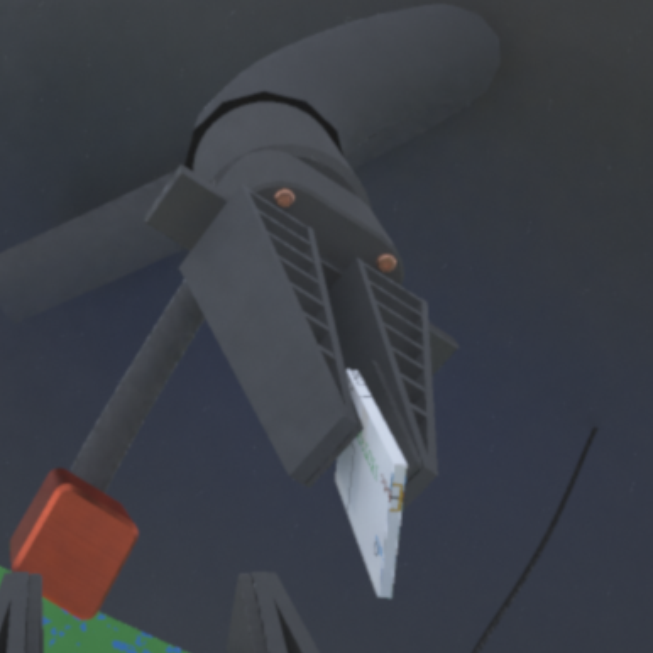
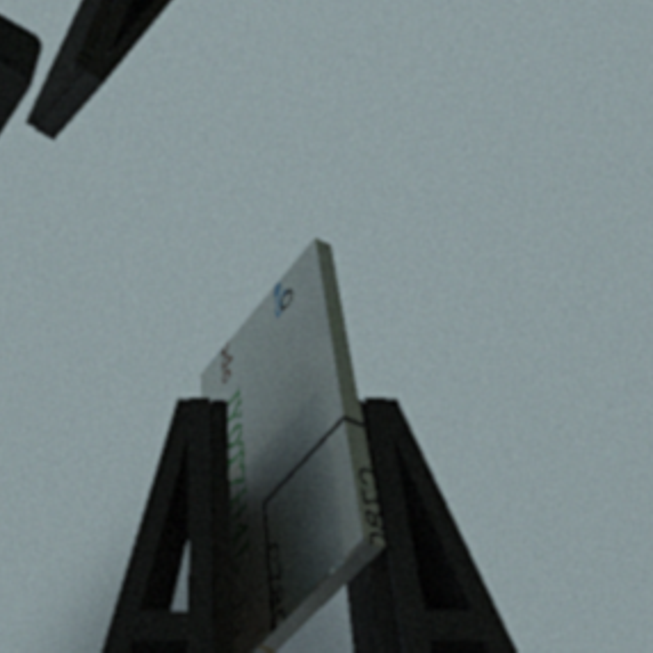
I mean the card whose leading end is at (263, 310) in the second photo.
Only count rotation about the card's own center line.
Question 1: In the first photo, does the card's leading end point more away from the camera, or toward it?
toward
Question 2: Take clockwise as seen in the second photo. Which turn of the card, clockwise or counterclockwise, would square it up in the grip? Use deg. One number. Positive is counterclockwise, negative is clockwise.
31
